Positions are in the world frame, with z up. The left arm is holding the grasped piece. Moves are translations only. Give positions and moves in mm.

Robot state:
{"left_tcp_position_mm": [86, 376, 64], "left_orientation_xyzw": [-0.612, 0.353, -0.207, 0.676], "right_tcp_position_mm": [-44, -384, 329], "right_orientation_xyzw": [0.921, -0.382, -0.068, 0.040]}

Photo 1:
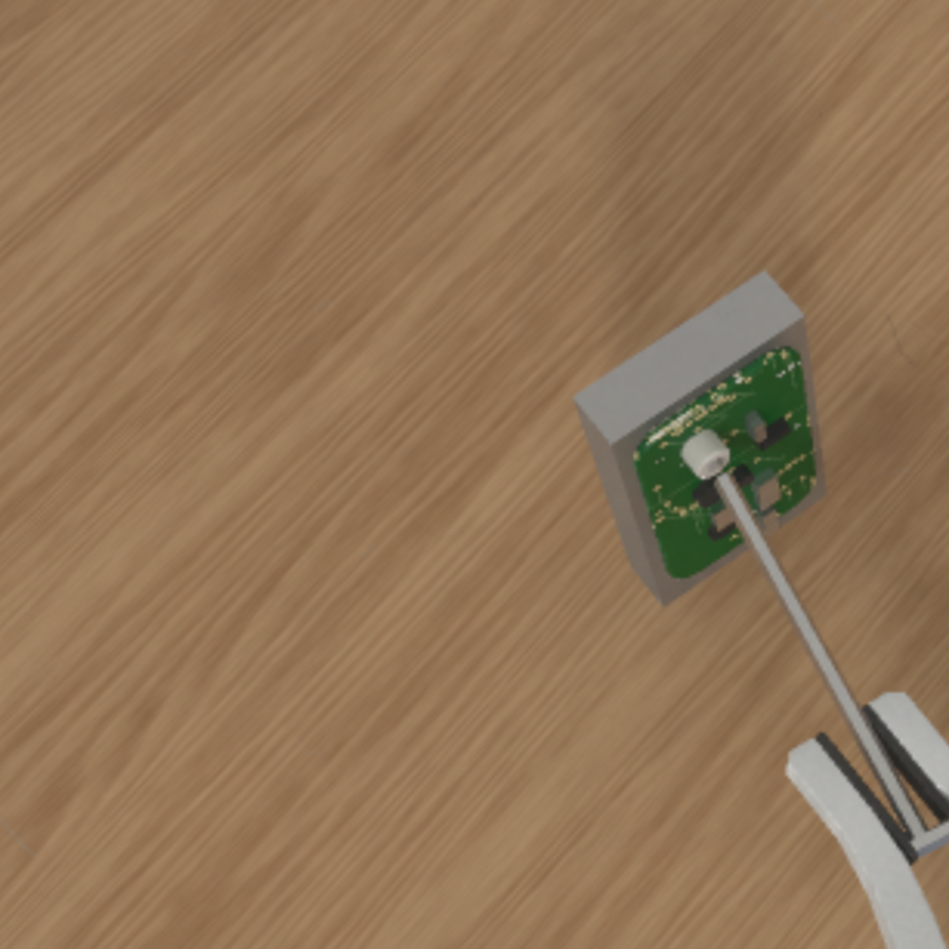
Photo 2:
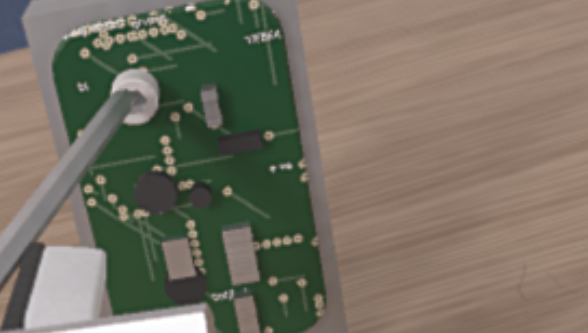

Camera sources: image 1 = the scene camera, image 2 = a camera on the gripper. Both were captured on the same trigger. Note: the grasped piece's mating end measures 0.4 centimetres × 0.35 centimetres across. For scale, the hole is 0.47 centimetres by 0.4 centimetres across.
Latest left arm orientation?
[-0.612, 0.353, -0.207, 0.676]

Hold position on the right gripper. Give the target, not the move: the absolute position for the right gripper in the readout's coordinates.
[-44, -384, 329]
